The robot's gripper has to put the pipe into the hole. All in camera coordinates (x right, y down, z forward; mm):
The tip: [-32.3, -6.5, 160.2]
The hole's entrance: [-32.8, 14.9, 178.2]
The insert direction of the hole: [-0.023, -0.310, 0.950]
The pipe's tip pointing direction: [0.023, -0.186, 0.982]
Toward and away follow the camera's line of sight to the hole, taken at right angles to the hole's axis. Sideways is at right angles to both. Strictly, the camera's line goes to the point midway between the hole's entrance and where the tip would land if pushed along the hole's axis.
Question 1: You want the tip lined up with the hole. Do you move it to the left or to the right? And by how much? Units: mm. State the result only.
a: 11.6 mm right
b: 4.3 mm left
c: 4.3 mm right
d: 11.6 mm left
a
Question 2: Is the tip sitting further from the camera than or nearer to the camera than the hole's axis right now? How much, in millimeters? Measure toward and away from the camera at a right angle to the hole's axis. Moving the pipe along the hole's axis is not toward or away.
Nearer, 23.2 mm
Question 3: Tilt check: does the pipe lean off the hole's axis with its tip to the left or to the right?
Right
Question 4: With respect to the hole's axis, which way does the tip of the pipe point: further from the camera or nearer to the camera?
Further
